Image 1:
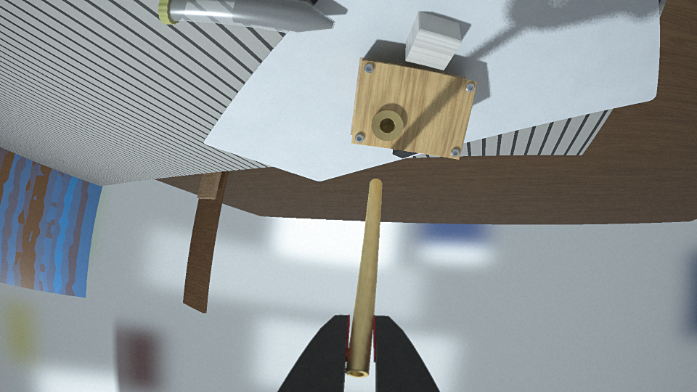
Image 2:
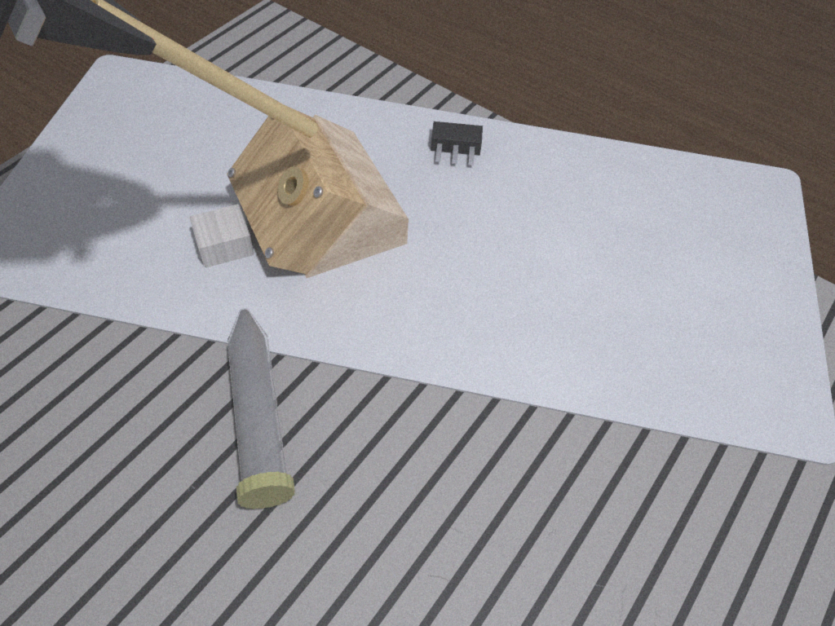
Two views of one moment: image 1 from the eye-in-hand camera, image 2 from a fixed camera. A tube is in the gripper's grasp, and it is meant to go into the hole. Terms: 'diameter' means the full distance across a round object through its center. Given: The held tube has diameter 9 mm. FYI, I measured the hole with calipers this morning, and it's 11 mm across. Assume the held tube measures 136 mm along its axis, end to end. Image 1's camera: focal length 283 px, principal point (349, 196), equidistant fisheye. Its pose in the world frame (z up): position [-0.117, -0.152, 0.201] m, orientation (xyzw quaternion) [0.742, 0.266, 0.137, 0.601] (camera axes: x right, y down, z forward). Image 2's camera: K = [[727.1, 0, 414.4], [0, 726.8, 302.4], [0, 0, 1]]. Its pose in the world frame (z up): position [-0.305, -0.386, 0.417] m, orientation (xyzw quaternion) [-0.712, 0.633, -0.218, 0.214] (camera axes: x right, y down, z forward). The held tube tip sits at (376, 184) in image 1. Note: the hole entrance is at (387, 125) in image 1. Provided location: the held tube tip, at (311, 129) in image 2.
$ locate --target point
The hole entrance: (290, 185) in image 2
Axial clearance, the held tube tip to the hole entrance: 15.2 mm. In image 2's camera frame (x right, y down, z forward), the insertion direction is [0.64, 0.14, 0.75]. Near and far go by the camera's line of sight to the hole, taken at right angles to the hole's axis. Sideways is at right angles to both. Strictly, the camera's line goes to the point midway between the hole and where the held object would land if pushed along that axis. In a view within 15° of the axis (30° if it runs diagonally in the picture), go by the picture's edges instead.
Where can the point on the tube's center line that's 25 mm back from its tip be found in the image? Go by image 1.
(374, 204)
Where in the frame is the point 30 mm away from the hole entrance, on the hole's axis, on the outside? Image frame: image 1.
(391, 137)
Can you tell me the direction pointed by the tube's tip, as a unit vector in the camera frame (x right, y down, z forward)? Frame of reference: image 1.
[0.12, -0.56, 0.82]
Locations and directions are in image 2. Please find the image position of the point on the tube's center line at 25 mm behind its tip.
(280, 112)
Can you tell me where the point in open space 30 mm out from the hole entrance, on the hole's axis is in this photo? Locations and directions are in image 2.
(249, 171)
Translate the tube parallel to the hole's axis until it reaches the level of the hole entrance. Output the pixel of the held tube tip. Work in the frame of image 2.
(331, 138)
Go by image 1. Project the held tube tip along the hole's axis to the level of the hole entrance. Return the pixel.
(375, 175)
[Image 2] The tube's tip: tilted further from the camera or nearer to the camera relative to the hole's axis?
further
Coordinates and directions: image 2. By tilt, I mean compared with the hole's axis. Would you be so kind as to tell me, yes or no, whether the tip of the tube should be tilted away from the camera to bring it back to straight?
No
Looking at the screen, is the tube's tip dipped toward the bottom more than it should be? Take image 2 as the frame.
Yes
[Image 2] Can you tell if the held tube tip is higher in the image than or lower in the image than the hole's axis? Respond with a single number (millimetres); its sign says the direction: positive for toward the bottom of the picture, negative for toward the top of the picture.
-34
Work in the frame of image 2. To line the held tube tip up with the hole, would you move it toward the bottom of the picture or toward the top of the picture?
down
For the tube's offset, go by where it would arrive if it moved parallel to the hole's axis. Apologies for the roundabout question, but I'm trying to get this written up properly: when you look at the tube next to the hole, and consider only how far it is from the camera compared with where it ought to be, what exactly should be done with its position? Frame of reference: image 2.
Move it farther from the camera
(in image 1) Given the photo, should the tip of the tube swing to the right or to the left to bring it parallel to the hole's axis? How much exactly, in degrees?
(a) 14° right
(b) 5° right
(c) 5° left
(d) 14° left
c
